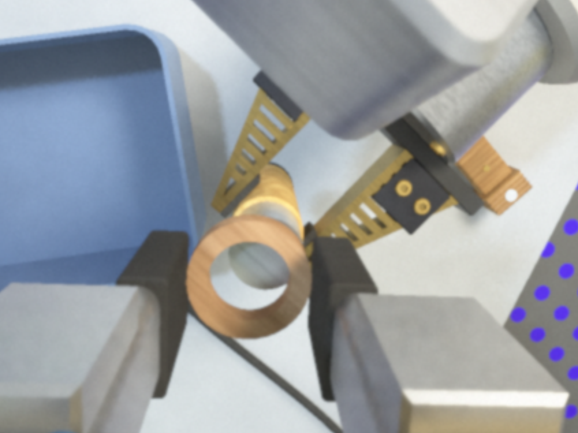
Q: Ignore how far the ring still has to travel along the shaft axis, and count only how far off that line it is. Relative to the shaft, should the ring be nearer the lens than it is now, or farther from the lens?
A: Nearer

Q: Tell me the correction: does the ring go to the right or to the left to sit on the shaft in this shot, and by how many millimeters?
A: To the right, 4 millimeters

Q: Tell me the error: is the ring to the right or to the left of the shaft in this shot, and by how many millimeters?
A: To the left, 4 millimeters
